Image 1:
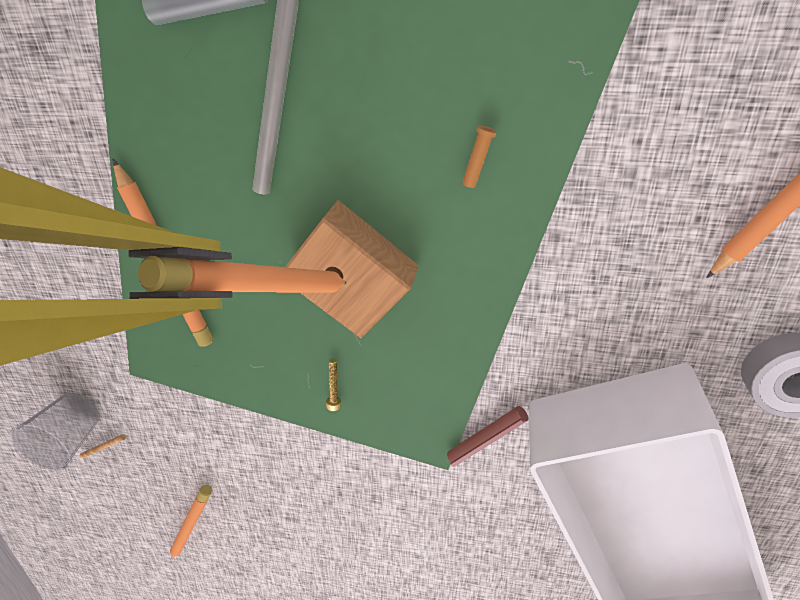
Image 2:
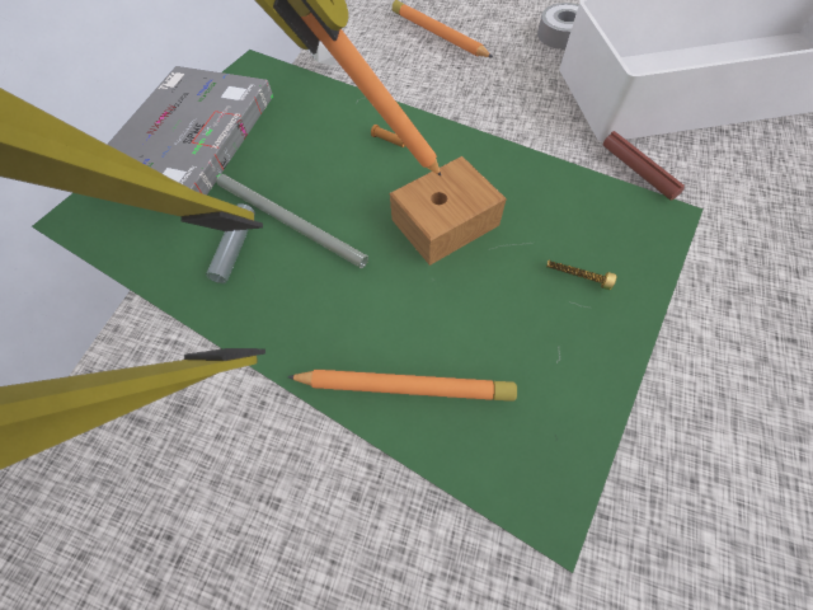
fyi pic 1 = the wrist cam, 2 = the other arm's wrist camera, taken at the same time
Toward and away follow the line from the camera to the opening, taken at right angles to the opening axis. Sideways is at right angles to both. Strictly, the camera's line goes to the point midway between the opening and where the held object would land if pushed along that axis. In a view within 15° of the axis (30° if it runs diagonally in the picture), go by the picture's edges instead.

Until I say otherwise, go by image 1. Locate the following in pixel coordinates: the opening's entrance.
(333, 275)
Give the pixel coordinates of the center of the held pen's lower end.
(345, 282)
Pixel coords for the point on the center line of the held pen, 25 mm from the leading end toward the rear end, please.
(320, 281)
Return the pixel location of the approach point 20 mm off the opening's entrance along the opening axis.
(321, 295)
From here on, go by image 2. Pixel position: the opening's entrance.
(439, 198)
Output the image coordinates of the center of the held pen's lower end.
(440, 175)
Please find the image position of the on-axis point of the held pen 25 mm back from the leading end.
(418, 147)
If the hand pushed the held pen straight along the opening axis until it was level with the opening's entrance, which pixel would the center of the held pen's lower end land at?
(440, 187)
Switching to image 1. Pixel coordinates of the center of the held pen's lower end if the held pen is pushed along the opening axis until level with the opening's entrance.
(350, 273)
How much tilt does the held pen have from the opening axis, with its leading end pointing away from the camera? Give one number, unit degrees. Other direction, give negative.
21
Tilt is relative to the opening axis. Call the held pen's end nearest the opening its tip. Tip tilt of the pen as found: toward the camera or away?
As found, the tip is tilted 21° away from the camera.
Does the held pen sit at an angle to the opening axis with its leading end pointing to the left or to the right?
Right
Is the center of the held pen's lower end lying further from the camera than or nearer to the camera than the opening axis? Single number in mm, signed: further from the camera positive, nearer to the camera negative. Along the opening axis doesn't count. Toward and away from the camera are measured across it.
-6
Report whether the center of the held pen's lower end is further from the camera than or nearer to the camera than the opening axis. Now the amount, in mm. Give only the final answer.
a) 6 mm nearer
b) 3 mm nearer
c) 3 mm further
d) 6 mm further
a
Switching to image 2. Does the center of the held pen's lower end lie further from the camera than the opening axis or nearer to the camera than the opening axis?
Further
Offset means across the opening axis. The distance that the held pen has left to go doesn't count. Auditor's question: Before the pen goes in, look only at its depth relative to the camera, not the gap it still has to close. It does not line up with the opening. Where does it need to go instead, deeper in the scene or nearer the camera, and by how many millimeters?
Nearer the camera, 9 mm
